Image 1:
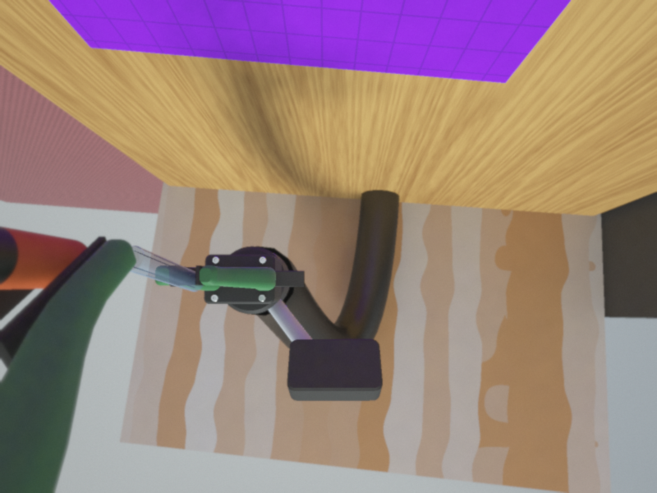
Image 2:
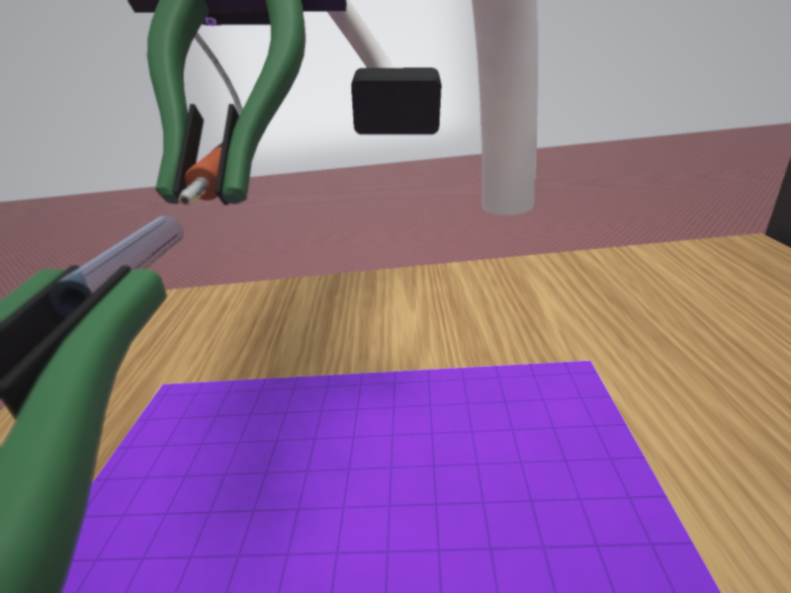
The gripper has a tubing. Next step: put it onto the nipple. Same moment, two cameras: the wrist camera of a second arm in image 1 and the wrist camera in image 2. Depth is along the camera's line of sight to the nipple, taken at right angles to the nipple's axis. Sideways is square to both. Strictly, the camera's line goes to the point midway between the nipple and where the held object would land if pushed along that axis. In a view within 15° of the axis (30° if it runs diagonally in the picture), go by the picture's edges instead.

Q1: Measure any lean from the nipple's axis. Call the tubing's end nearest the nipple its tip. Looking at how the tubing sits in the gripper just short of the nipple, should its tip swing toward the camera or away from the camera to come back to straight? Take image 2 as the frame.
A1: Its tip should swing 10° toward the camera.

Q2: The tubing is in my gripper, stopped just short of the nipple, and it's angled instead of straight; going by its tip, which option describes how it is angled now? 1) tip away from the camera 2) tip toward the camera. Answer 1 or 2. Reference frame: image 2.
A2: 1

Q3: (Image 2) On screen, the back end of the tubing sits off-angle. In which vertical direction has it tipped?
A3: Up

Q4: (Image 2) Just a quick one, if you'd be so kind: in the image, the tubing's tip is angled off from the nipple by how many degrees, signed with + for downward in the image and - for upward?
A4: +4°

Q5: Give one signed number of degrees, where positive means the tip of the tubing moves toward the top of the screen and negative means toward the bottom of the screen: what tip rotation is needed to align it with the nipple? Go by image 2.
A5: 4

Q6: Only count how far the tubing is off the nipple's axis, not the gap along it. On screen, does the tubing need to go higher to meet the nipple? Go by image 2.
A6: Yes

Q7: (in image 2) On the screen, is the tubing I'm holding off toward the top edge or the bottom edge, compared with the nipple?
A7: bottom
